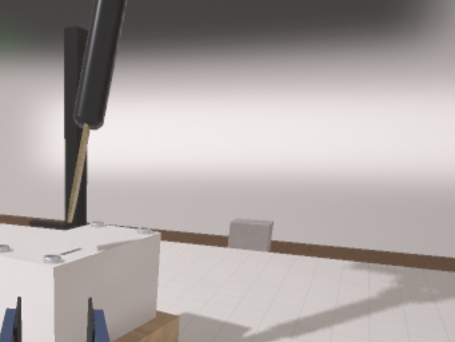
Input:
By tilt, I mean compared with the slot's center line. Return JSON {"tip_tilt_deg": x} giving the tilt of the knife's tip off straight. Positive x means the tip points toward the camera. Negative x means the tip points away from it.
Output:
{"tip_tilt_deg": 8.8}

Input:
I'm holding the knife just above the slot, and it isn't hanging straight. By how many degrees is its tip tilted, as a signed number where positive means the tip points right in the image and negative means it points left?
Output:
-10.7°

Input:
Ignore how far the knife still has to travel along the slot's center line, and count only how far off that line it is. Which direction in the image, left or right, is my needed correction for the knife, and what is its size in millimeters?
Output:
Right, 1.0 mm

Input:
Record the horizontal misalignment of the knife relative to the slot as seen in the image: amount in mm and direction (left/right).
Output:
1.0 mm left

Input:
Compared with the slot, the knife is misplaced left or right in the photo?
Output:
Left
